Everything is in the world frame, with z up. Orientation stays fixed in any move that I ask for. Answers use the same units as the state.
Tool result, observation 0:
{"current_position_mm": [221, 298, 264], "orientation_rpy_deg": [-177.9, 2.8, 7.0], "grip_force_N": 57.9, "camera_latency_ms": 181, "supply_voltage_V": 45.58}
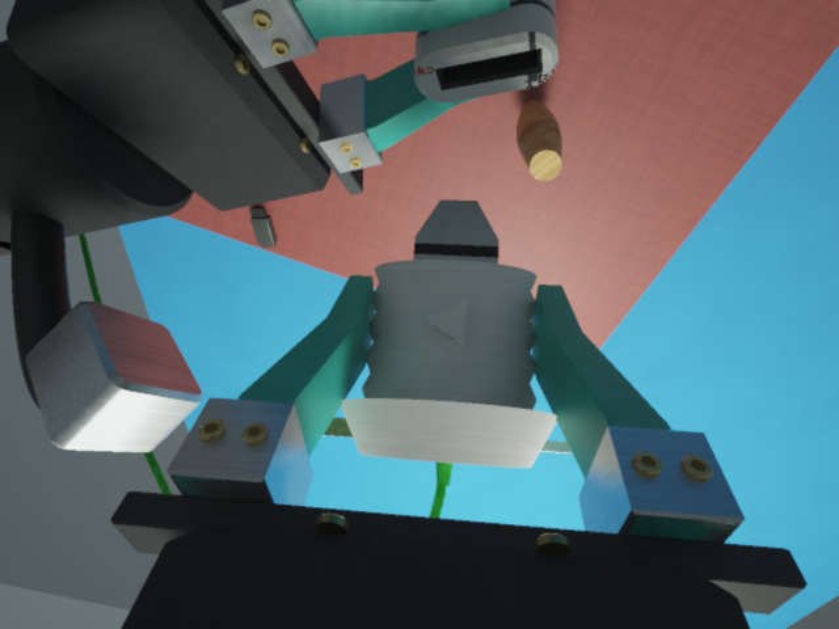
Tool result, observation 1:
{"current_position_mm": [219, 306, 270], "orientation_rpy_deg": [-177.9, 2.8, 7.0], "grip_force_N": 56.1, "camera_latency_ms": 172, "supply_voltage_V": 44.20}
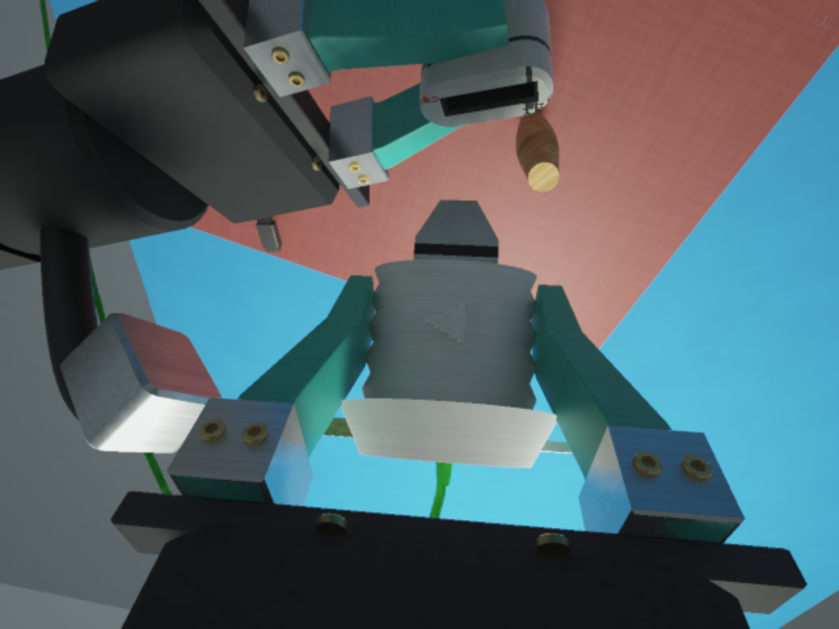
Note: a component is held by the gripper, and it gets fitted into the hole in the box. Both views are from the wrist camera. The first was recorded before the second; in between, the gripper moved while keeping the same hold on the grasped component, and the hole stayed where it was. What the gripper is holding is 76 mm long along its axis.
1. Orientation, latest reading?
[-177.9, 2.8, 7.0]
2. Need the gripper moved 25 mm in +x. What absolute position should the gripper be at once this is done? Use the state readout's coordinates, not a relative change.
[244, 306, 270]
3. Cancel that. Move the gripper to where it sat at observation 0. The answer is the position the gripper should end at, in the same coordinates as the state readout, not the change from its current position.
[221, 298, 264]
